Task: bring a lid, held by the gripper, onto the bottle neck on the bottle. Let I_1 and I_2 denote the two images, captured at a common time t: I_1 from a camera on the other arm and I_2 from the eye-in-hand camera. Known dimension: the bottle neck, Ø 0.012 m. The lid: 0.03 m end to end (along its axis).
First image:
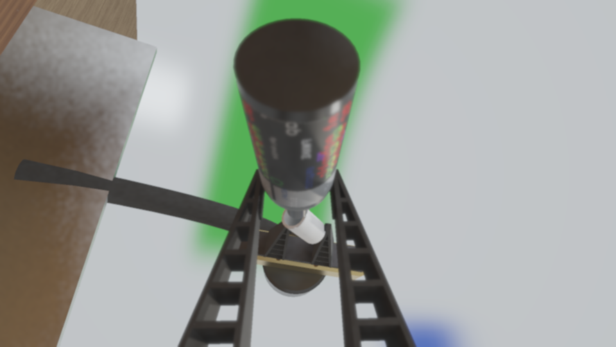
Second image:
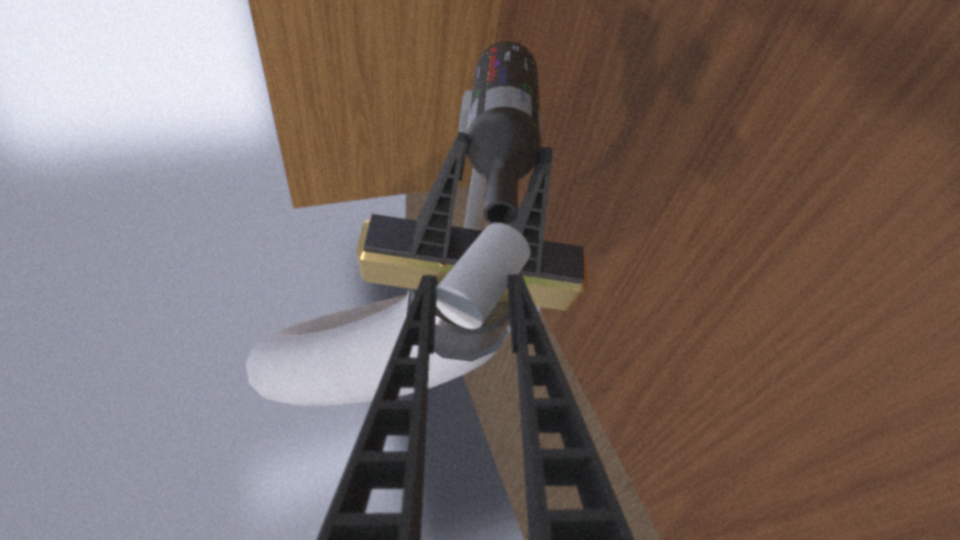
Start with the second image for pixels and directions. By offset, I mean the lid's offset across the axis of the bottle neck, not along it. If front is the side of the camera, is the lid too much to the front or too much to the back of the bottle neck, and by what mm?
Too much to the front, 0.8 mm.
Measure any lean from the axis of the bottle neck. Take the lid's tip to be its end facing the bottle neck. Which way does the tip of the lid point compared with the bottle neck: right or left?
Right
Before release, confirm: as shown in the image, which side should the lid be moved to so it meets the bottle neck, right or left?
Left
